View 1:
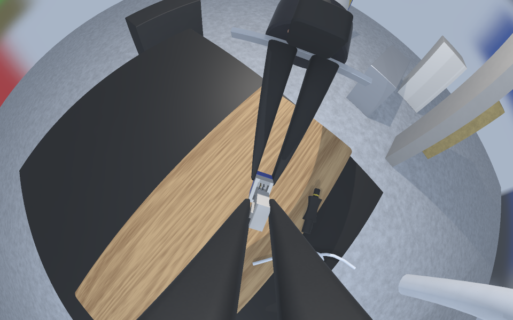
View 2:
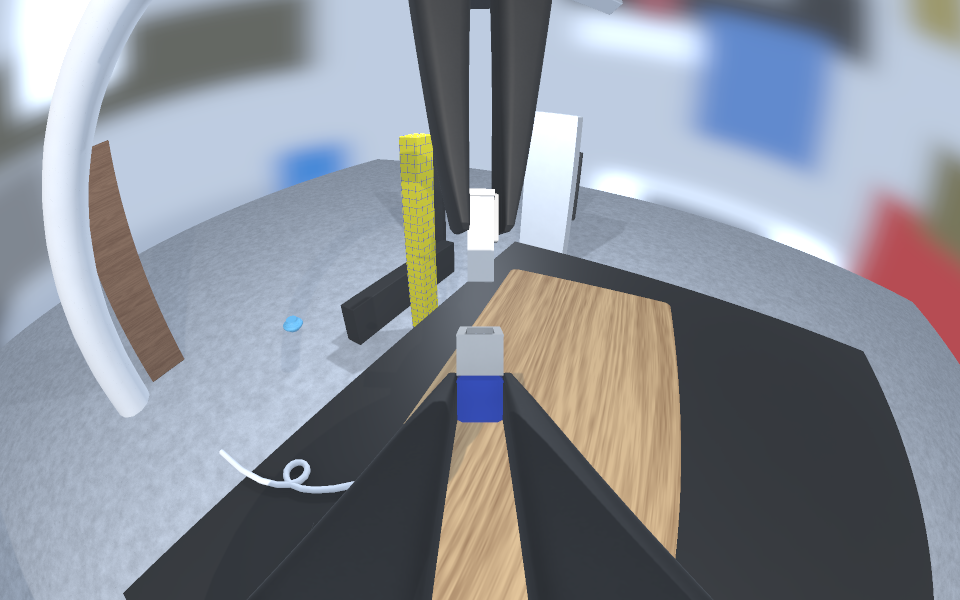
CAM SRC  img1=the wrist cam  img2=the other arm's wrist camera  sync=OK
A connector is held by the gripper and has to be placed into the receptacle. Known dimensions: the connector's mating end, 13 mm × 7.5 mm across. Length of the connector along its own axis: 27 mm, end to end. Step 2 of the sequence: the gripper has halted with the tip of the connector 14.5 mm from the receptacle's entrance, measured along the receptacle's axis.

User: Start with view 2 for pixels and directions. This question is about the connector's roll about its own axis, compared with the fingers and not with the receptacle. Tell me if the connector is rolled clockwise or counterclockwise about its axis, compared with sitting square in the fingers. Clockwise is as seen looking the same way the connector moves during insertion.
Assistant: clockwise
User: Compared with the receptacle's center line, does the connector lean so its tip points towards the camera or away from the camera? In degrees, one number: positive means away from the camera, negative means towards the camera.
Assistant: 0.0
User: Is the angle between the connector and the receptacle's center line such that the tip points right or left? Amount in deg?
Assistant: left, 0.3°
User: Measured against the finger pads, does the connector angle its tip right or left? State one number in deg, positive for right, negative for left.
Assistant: -0.5
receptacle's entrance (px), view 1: (260, 192)
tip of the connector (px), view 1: (260, 199)
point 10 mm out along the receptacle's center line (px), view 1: (260, 197)
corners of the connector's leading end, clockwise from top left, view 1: (257, 189), (268, 192), (262, 210), (251, 206)
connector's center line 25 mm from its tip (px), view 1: (259, 216)
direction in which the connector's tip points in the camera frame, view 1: [0.03, -0.15, 0.99]
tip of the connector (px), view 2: (480, 282)
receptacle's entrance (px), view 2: (480, 330)
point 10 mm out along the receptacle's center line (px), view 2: (480, 297)
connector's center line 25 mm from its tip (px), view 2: (481, 200)
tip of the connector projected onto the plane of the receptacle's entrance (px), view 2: (480, 330)
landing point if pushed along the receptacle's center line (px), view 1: (260, 192)
